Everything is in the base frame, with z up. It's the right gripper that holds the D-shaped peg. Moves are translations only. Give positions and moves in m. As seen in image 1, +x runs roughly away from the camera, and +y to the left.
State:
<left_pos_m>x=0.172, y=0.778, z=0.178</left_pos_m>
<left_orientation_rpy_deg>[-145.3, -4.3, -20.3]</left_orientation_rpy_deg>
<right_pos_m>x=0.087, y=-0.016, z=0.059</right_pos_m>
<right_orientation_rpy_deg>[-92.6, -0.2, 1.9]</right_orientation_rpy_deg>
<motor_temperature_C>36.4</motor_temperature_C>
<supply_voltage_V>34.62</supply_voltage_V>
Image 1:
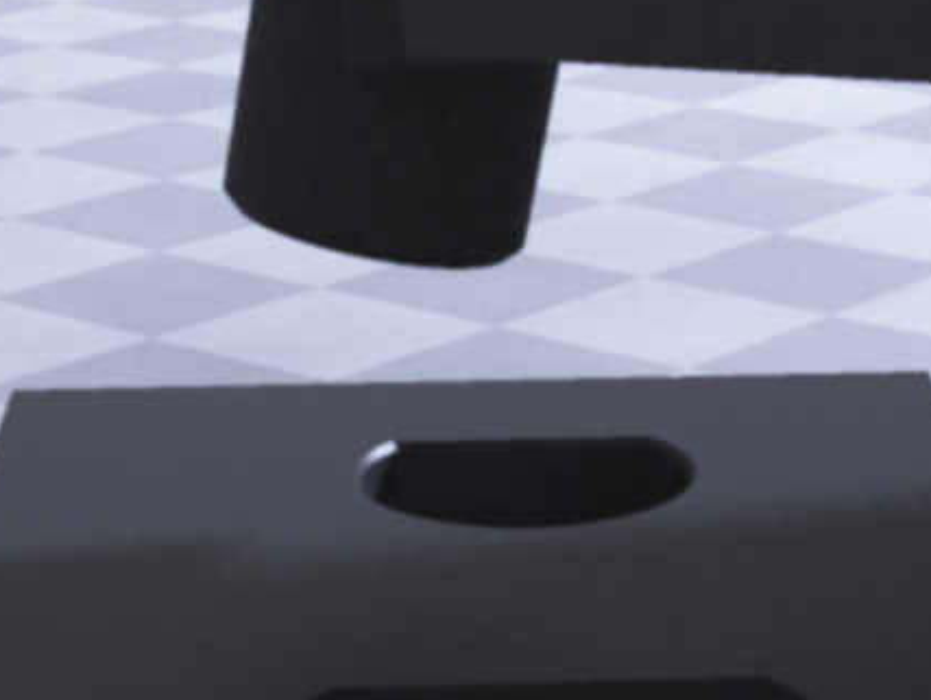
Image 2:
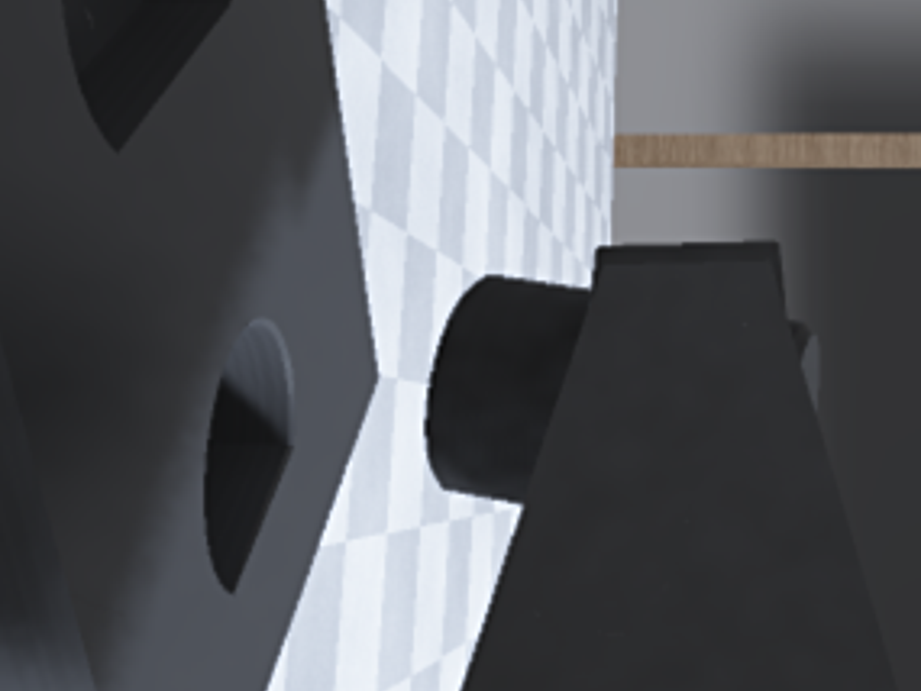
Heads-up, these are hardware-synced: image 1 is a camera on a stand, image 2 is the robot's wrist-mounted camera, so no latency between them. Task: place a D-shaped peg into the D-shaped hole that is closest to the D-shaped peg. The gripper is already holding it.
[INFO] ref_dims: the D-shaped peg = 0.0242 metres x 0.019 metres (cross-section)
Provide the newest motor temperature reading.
36.4 C

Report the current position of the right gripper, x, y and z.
x=0.087, y=-0.016, z=0.059

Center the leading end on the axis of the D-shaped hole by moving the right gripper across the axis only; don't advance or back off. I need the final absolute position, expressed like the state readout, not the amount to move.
x=0.088, y=-0.028, z=0.059
